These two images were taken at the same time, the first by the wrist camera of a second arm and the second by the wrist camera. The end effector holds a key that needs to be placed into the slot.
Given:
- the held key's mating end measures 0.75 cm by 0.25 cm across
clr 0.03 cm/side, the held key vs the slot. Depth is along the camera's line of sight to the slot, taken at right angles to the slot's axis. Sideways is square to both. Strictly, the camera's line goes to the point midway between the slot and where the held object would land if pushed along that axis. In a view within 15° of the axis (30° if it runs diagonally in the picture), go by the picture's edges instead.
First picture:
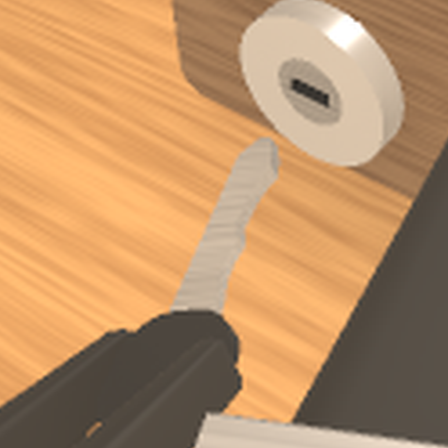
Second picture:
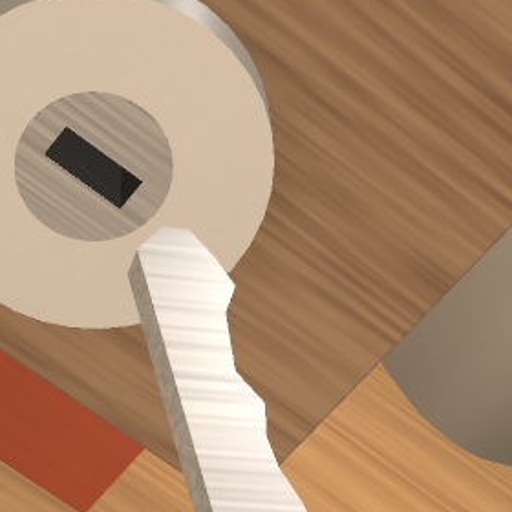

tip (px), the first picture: (268, 142)
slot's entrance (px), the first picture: (310, 92)
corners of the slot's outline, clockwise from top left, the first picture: (290, 76), (329, 94), (329, 108), (291, 90)
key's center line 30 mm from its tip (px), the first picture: (196, 311)
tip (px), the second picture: (170, 240)
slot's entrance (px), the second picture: (93, 168)
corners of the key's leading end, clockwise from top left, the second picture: (161, 226), (188, 229), (178, 254), (151, 251)
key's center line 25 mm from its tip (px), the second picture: (243, 479)
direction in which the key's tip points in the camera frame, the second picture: [-0.15, -0.75, 0.65]
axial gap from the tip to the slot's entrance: 16.1 mm
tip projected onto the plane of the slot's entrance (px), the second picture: (169, 161)
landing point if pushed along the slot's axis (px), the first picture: (331, 83)

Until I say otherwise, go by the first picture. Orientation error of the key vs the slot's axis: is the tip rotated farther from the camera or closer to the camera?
farther

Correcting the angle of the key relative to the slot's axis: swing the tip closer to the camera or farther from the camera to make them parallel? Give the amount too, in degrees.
closer, 7°

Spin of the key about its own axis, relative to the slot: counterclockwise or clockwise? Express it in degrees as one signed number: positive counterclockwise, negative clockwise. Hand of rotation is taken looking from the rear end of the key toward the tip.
22

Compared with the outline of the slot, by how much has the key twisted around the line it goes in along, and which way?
Anticlockwise, 22°.

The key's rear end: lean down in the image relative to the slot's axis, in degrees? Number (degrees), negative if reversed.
20

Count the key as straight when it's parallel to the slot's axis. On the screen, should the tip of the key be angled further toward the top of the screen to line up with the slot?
No

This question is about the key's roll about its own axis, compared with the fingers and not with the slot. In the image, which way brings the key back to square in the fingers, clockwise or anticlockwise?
anticlockwise

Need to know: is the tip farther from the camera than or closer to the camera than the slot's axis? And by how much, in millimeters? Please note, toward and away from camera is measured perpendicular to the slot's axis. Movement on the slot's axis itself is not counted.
closer, 6.3 mm

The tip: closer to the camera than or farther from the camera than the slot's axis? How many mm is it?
closer, 6.3 mm
